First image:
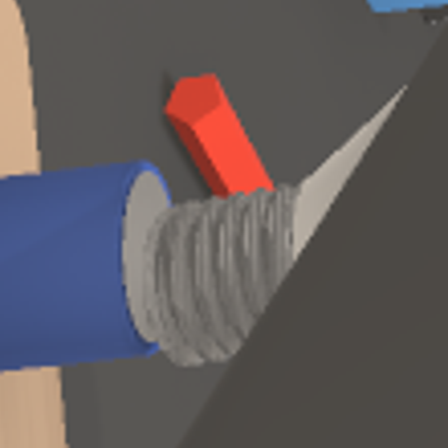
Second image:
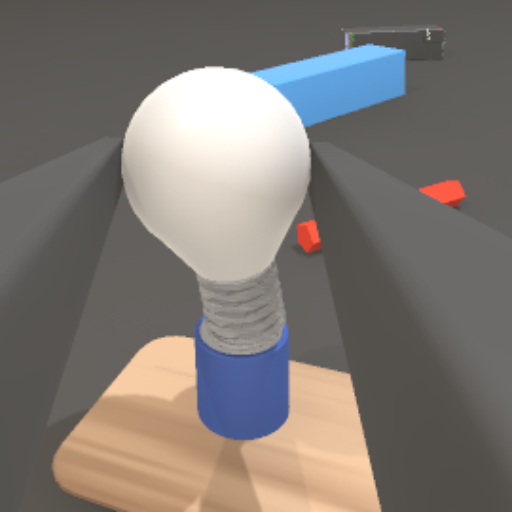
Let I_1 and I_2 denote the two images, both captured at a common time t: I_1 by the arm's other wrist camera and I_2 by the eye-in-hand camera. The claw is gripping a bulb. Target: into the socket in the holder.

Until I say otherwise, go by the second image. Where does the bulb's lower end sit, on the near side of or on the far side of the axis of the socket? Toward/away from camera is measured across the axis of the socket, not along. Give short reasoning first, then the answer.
The second image: leading end at [246, 325], socket at [241, 329]
The first image: leading end at [176, 285], socket at [151, 255]
Let g be the gap along the axis, d the offset away from the second image's camera, and s the offset to the right in the second image
s ≈ 1.2 mm
In the second image it looks 0.7 mm out along the axis: 0.84 g + 0.55 d = 0.7
In the first image it looks 3.3 mm across the axis (down is positive): -0.54 d + 0.84 s = 3.3
Solving: g = 3.6 mm, d = -4.2 mm
Final answer: near side
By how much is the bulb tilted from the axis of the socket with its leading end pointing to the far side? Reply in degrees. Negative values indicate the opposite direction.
5
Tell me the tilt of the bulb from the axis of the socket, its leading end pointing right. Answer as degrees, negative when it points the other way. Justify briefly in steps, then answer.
Leading end at [246, 325]
50 mm back along its center line: [205, 106]
If it were straight, that would be at [240, 95]
The difference has a component of 34.6 px left
At about 5.21 px/mm, that's 34.6 / 5.21 = 6.6 mm
Its back end leans asin(6.6 / 50) = 8° that way, so its leading end points right
Final answer: 8
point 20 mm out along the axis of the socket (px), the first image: [330, 235]
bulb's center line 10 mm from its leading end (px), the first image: [263, 269]
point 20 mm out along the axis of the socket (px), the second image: [238, 244]
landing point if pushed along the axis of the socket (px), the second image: [247, 340]
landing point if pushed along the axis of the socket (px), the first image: [143, 289]
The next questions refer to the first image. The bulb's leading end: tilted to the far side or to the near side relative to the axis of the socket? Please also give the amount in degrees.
far side, 9°
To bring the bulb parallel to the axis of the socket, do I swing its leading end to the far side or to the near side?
near side
